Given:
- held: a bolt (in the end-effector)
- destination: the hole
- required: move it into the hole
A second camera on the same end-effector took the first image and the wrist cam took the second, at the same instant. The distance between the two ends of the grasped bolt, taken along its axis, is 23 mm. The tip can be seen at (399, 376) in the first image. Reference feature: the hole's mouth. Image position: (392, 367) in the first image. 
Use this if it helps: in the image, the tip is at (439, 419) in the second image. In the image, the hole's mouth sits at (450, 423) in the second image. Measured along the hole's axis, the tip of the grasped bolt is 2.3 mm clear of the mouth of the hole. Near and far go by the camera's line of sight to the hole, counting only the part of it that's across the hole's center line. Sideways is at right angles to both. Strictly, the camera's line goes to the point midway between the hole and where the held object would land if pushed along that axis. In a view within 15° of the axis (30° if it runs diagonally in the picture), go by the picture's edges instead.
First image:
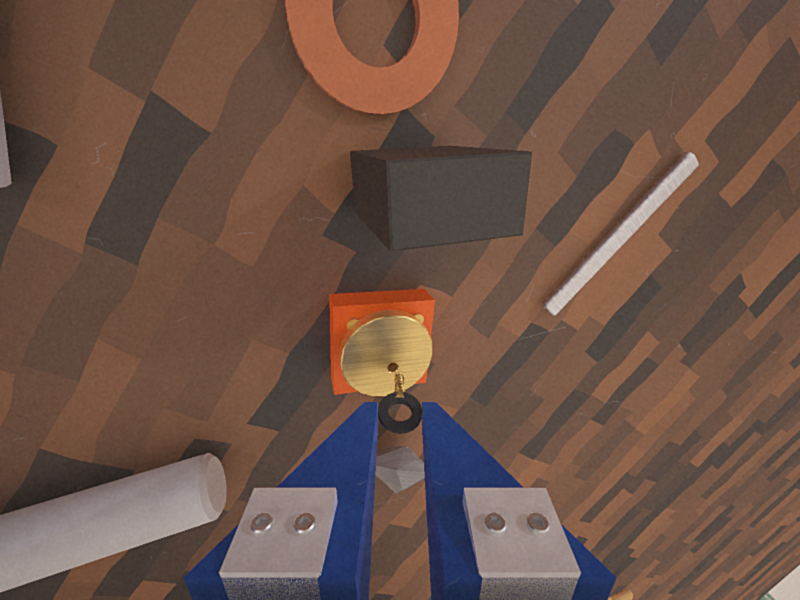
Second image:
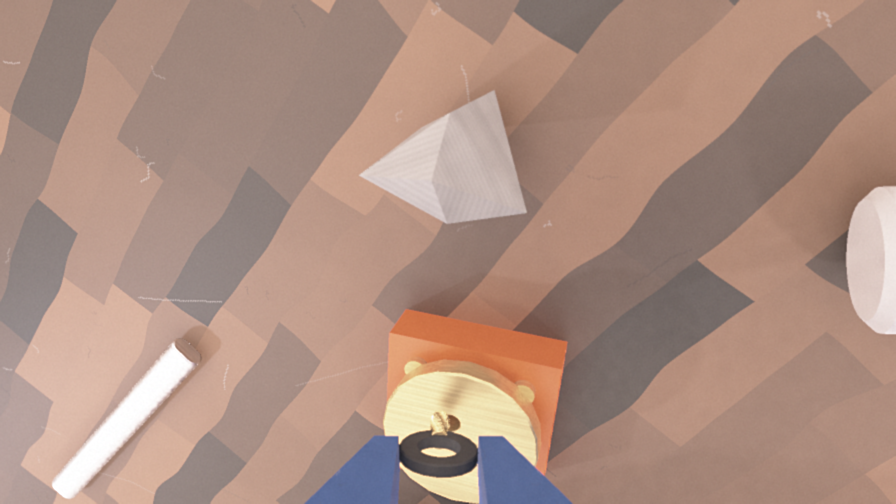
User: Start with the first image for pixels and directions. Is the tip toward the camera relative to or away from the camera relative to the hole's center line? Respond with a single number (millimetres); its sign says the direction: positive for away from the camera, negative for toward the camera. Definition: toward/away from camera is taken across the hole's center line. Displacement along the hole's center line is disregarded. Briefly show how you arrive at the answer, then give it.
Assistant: The first image: tip at (399, 376), hole at (392, 367)
The second image: tip at (439, 419), hole at (450, 423)
Let g be the gap along the axis, d the offset away from the first image's camera, and s the offset to the right in the first image
s ≈ 0.8 mm
In the first image it looks 3.8 mm out along the axis: 0.62 g + 0.79 d = 3.8
In the second image it looks 0.1 mm out along the axis: 0.66 g - 0.59 d + 0.47 s = 0.1
Solving: g = 2.3 mm, d = 3.0 mm
=> 3.0
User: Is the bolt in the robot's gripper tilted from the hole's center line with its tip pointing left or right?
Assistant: Right
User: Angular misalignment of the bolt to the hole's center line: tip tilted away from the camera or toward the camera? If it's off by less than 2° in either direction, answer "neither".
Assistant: Toward
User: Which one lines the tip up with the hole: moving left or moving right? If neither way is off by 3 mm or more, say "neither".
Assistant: neither
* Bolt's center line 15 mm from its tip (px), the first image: (399, 411)
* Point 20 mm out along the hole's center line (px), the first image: (409, 402)
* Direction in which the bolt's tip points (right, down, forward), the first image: [-0.02, -0.64, 0.77]
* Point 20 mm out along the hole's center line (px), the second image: (422, 488)
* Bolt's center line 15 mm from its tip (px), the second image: (438, 451)
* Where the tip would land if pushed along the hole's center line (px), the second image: (443, 412)
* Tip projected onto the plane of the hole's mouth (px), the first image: (397, 372)
